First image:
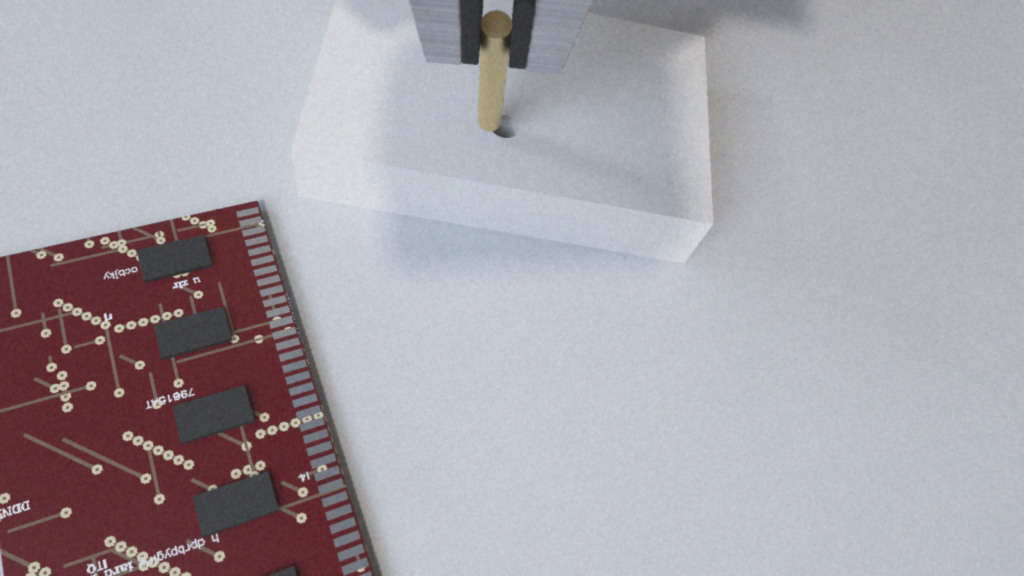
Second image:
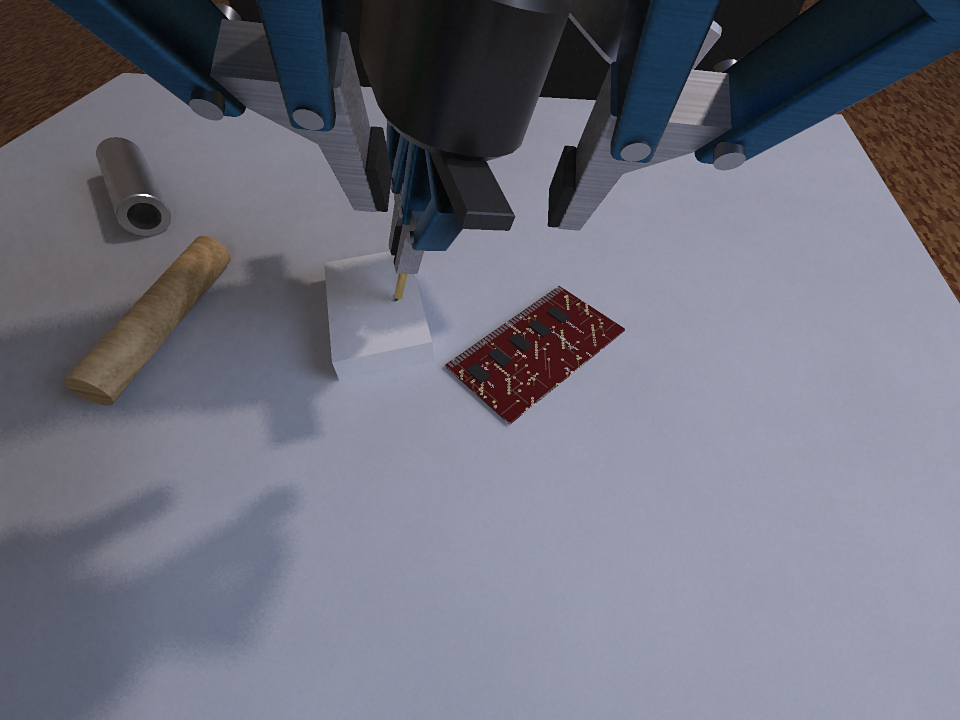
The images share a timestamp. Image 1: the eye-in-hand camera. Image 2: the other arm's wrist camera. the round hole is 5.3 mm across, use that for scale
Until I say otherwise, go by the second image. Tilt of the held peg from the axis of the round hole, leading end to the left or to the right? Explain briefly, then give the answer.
Leading end at (398, 296)
10 mm back along its center line: (401, 281)
If it were straight, that would be at (395, 281)
The difference has a component of 6.0 px to the right
At about 2.09 px/mm, that's 6.0 / 2.09 = 2.9 mm
Its top leans asin(2.9 / 10) = 17° that way, so its leading end points to the left
Answer: left
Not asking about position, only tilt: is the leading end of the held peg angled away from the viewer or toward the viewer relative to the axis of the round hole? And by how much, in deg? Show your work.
Leading end at (398, 296)
10 mm back along its center line: (401, 281)
If it were straight, that would be at (395, 281)
The difference has a component of 1.1 px toward the viewer
At about 1.37 px/mm, that's 1.1 / 1.37 = 0.8 mm
Its top leans asin(0.8 / 10) = 5° that way, so its leading end points away from the viewer
Answer: away, 5°
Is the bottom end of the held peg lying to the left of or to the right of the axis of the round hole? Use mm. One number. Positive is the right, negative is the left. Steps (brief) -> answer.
Leading end at (398, 296), round hole at (394, 298)
Gap along the axis ≈ 3.4 mm
Pushed straight in, it lands at (399, 301)
Its miss has a component of 4.3 px to the right
Scale that way ≈ 1.99 px/mm
Offset = 4.3 / 1.99 = 2.2 mm
Answer: 2.2
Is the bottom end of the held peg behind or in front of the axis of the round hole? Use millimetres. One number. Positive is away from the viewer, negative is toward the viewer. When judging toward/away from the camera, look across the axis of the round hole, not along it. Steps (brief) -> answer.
The second image: leading end at (398, 296), round hole at (394, 298)
The first image: leading end at (489, 119), round hole at (504, 126)
Let g be the gap along the axis, d the offset away from the second image's camera, and s the offset to the right in the second image
s ≈ 2.2 mm
In the second image it looks 0.5 mm out along the axis: 0.74 g + 0.67 d = 0.5
In the first image it looks -2.8 mm across the axis (right is positive): 1.0 d + 0.09 s = -2.8
Solving: g = 3.4 mm, d = -3.0 mm
Answer: -3.0
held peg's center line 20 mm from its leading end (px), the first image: (493, 62)
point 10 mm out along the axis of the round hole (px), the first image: (514, 87)
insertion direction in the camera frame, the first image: [-0.17, 0.47, 0.87]
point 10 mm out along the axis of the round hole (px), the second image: (391, 283)
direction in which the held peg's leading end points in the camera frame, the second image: [-0.28, 0.60, 0.75]
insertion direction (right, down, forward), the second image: [0.02, 0.63, 0.77]
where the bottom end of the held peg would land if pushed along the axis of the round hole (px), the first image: (486, 132)
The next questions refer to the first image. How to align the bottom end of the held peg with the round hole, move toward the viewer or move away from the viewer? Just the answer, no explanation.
away
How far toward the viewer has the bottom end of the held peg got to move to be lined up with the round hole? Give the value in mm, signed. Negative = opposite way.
-2.4
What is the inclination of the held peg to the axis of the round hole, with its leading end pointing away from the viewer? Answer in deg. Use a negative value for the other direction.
17
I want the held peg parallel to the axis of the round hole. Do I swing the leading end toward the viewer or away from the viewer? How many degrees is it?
toward, 17°
